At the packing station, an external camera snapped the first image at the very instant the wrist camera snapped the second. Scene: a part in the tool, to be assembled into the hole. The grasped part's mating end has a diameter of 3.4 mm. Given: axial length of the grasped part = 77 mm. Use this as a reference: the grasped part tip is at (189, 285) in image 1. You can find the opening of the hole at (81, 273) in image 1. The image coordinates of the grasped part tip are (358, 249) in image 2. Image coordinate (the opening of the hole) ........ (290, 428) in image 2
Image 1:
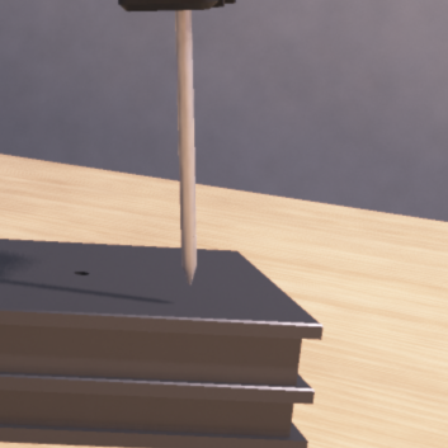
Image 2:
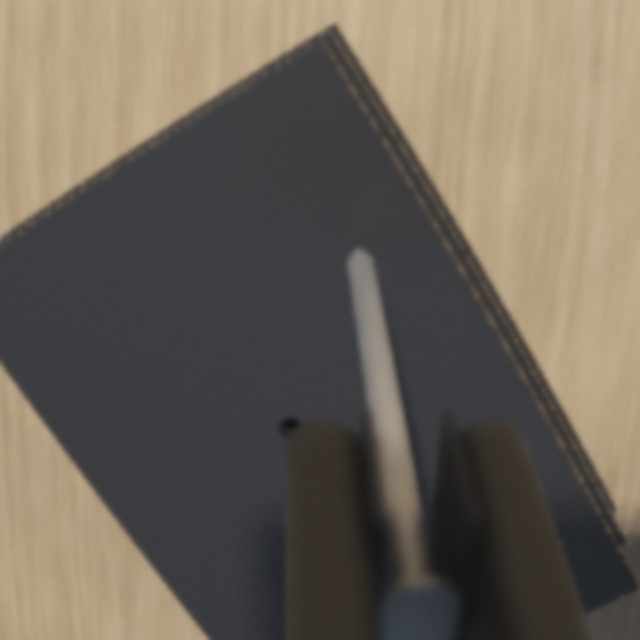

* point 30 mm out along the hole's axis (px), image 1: (91, 150)
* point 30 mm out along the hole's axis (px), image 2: (265, 529)
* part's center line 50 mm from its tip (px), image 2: (390, 439)
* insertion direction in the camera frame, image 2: [0.12, -0.41, 0.90]
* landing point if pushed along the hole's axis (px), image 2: (359, 240)
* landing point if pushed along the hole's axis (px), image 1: (187, 305)
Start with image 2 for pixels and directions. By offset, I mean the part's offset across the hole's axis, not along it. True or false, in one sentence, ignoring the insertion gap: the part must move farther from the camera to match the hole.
True, it must move farther from the camera.
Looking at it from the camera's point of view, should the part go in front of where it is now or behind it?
behind
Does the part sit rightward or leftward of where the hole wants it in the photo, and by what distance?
Rightward, 4 mm
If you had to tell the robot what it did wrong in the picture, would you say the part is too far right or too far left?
I'd say it's too far right.
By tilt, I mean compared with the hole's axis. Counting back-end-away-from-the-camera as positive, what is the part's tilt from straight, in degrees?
4 degrees
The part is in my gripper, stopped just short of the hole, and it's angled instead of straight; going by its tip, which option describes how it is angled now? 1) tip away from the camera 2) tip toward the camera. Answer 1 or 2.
2
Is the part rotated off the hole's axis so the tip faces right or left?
left
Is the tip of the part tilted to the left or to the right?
The tip is tilted to the left.
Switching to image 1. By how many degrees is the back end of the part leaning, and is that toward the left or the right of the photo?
7°, toward the left.
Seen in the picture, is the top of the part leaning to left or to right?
left
